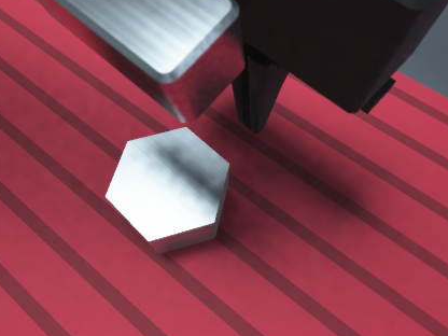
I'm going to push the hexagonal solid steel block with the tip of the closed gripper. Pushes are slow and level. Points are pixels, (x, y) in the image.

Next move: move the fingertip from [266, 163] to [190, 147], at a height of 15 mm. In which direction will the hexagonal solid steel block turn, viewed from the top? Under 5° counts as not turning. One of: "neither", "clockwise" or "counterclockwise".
counterclockwise
